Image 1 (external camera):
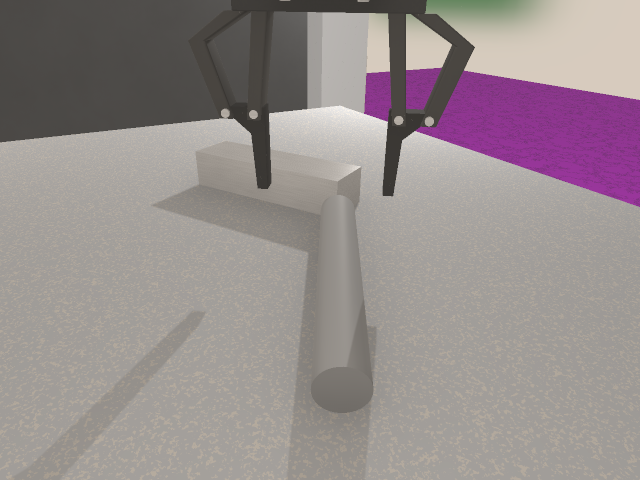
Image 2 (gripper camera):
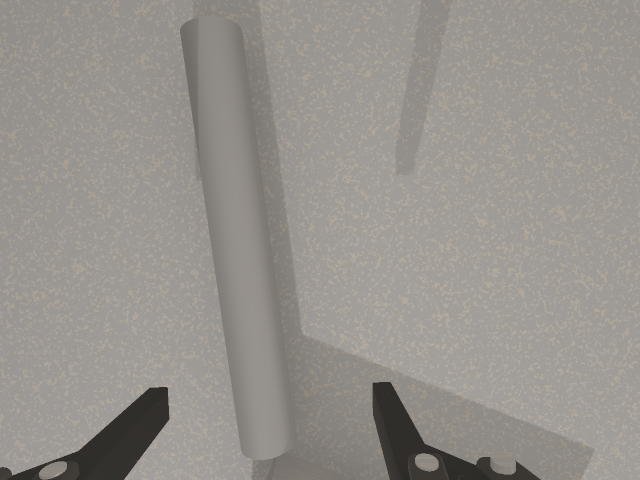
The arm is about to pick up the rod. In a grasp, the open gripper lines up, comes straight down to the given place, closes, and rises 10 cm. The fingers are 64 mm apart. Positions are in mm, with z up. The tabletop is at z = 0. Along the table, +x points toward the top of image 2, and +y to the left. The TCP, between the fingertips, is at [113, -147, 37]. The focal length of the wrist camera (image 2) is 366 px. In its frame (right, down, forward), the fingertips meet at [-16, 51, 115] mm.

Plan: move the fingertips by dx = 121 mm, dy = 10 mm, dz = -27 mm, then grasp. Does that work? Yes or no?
Yes

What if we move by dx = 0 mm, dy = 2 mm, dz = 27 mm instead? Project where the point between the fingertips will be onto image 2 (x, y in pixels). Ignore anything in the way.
[246, 457]

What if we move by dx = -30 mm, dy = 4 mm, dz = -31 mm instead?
[272, 433]

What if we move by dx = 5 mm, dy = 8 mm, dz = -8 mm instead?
[250, 374]

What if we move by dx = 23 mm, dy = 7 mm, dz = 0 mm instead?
[245, 329]

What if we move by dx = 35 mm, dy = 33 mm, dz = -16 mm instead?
[181, 280]

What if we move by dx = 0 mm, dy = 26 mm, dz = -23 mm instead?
[209, 370]
